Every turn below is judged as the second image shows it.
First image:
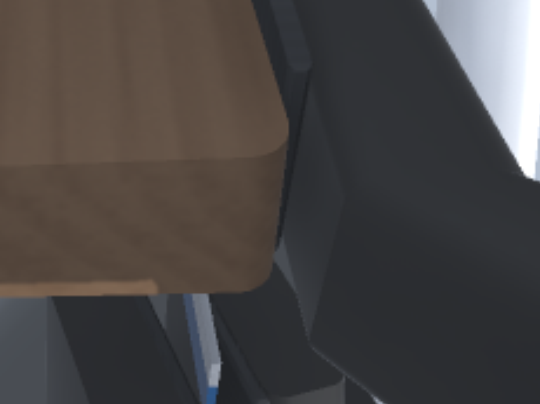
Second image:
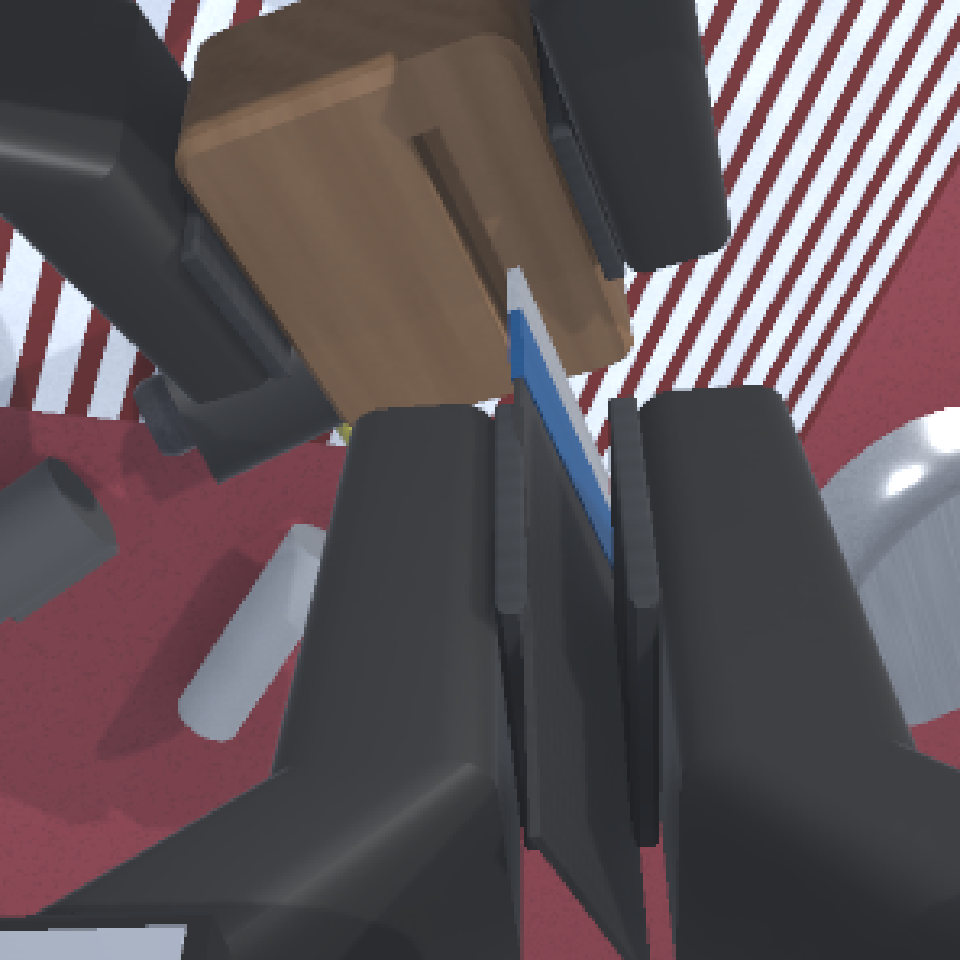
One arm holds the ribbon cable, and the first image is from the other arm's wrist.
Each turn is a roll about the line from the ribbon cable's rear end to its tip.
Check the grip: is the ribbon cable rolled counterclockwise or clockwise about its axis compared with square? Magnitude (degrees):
13.8° counterclockwise
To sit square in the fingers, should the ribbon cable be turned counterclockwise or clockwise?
clockwise
